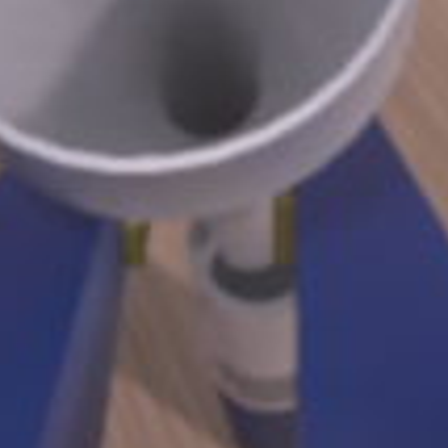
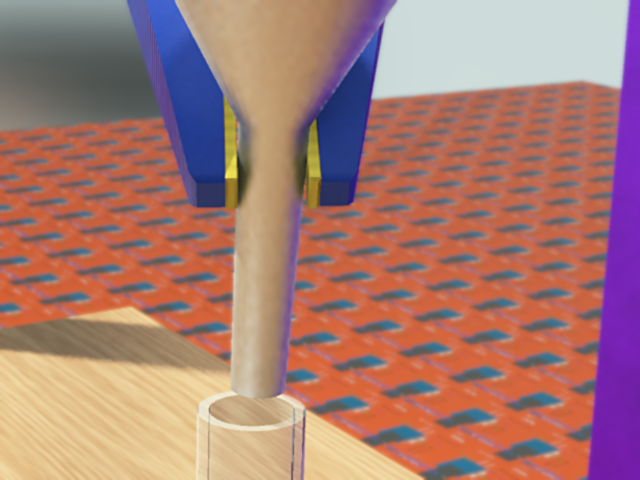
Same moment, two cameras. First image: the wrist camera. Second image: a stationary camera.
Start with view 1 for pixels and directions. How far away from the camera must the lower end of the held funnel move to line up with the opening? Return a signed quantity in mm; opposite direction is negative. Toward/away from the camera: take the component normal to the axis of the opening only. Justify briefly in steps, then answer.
View 1: leading end at (250, 230), opening at (258, 241)
View 2: leading end at (257, 388), opening at (251, 409)
Let g be the gap along the axis, d the offset away from view 1's camera, and s the offset to the right in view 1
s ≈ -0.8 mm
In view 1 it looks 1.4 mm out along the axis: 0.27 g + 0.96 d + 0.01 s = 1.4
In view 2 it looks 3.5 mm out along the axis: 0.93 g - 0.36 d - 0.08 s = 3.5
Solving: g = 3.8 mm, d = 0.4 mm
So: -0.4

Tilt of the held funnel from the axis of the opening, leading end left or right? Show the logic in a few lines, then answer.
Leading end at (250, 230)
50 mm back along its center line: (202, 60)
If it were straight, that would be at (223, 62)
The difference has a component of 20.2 px left
At about 11.27 px/mm, that's 20.2 / 11.27 = 1.8 mm
Its tail end leans asin(1.8 / 50) = 2° that way, so its leading end points right
So: Right
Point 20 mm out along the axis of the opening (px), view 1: (251, 189)
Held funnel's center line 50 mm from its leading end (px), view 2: (276, 85)
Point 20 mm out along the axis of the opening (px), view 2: (254, 293)
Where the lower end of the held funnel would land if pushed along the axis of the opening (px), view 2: (257, 410)
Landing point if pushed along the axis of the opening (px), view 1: (251, 240)
